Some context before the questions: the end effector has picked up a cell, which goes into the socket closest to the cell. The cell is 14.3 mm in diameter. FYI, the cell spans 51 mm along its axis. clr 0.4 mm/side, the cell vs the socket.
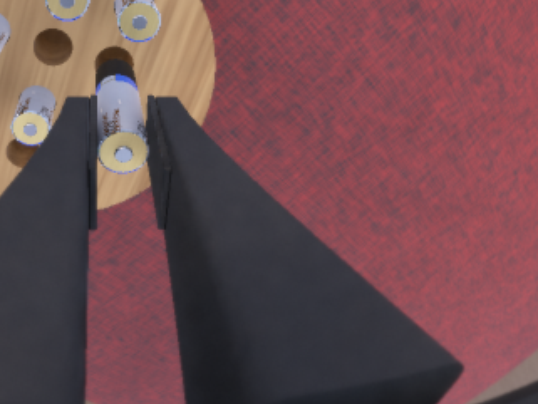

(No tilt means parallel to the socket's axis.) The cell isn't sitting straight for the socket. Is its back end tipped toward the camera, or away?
Away
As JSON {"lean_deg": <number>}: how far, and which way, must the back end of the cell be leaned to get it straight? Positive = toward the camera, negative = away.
{"lean_deg": 2}
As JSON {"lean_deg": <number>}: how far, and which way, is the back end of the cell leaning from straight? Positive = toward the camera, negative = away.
{"lean_deg": -2}
